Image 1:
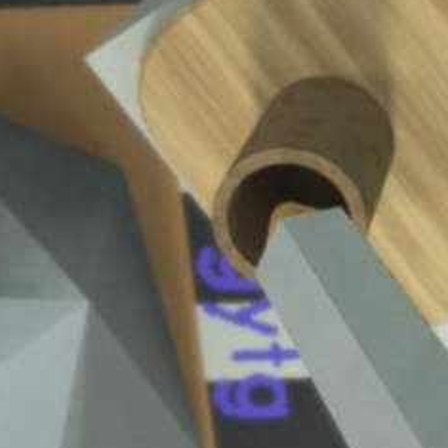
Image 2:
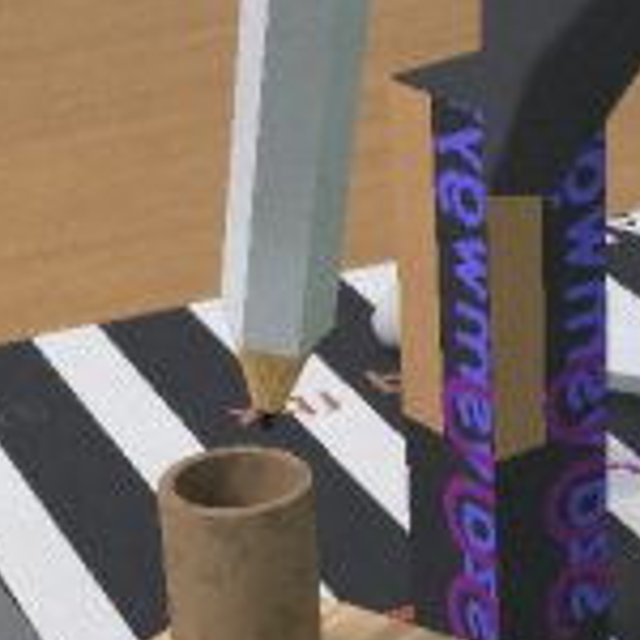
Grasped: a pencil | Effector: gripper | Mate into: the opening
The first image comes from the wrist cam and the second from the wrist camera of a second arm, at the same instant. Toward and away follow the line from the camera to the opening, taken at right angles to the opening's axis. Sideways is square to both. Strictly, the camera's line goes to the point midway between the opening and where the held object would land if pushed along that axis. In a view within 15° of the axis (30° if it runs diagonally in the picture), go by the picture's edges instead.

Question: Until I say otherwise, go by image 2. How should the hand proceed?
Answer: Tilt the pencil's rear end 6.3° left and 21.2° away from the camera, pivoting on its leading end. Move the pencil 3 mm left and 1 mm towards the camera. Then guide it straight in.
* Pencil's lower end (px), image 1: (280, 206)
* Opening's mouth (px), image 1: (289, 221)
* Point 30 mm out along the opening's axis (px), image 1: (221, 365)
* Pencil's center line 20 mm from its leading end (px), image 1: (333, 289)
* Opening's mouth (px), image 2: (234, 480)
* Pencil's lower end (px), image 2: (267, 426)
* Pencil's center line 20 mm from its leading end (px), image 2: (281, 268)
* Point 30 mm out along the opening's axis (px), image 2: (210, 176)
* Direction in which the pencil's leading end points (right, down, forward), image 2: [-0.04, 0.66, 0.75]
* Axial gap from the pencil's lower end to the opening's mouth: 5 mm
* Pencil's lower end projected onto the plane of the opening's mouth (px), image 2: (270, 474)
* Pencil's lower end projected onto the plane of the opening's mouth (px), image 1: (289, 187)
